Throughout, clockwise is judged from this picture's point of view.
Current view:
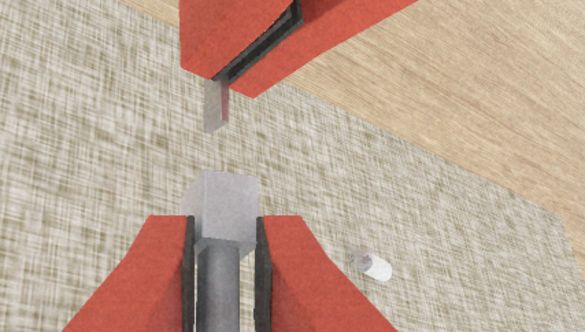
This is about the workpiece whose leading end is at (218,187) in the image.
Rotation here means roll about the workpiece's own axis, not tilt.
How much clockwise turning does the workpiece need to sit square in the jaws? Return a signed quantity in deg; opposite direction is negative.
-19

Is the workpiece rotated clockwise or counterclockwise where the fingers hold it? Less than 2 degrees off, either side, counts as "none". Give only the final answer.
Clockwise
